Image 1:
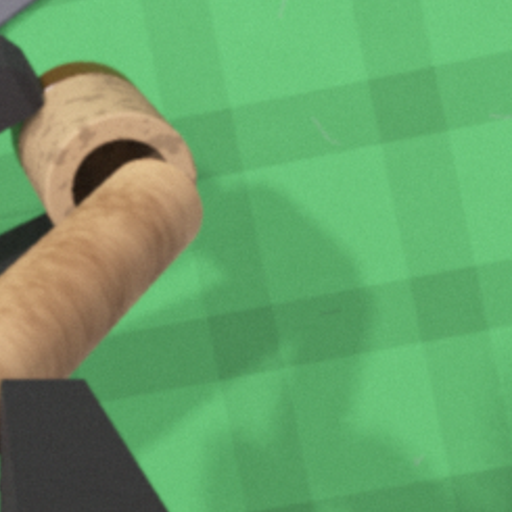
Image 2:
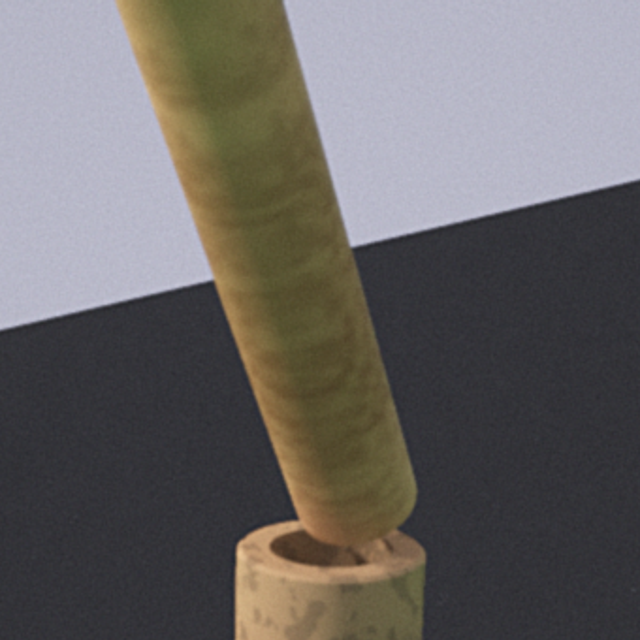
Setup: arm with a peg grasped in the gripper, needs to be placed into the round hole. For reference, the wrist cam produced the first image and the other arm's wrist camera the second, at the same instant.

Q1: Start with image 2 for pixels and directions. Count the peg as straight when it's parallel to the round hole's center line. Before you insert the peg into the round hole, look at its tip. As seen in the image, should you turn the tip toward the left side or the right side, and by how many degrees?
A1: The left side, 14 degrees
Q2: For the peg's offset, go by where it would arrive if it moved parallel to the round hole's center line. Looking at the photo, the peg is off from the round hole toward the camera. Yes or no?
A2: No
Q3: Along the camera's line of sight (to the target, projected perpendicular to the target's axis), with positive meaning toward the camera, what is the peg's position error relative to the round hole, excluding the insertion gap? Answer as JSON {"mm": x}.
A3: {"mm": -2.2}
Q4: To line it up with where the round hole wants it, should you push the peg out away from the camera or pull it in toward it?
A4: Pull in
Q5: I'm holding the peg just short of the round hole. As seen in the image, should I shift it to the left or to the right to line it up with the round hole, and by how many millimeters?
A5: To the left, 2.5 mm
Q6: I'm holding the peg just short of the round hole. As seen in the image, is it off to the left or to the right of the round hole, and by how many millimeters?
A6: To the right, 2.5 mm
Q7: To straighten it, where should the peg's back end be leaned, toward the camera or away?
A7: It should be leaned away from the camera.
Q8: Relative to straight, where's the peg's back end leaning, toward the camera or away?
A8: It's leaning toward the camera.
